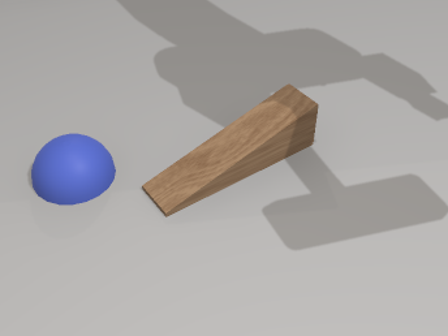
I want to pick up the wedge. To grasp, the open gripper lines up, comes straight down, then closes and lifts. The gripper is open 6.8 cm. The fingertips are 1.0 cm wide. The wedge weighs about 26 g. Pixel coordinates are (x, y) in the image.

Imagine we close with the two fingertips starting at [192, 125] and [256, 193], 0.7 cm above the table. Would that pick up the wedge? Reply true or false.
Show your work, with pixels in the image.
Way in: clear.
The fingers overlap it by 1.0 cm from their tips.
Width at the pads: 2.4 cm
Once gripped, the pads press on it head-on.
Weight: about 26 g
Center of mass: [251, 143], 1.8 cm horizontally from the middle of where it's gripped
The pads can hold that.
Answer: true
